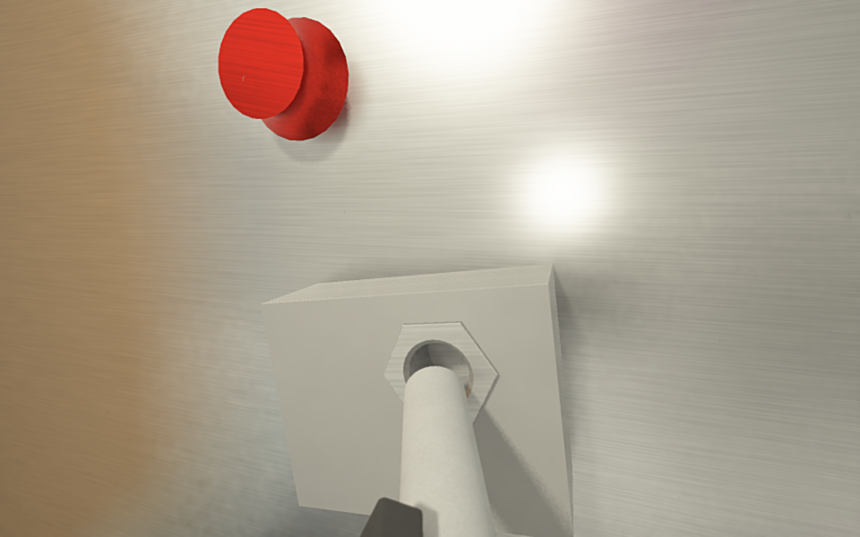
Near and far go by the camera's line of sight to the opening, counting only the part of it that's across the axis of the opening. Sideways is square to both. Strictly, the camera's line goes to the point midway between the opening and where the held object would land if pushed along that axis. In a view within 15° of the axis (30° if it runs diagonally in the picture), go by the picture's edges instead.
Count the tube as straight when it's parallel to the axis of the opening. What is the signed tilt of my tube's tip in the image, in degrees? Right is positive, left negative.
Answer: -20°

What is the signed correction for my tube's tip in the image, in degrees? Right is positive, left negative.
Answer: 20°

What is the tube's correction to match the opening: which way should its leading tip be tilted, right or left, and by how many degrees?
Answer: Right, 20 degrees

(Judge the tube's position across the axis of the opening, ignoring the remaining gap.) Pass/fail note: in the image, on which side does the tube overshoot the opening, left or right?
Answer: Right

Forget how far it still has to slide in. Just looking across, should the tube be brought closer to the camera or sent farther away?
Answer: closer

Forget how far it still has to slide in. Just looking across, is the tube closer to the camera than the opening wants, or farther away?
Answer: farther away

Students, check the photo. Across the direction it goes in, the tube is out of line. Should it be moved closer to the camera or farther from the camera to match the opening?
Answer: Closer
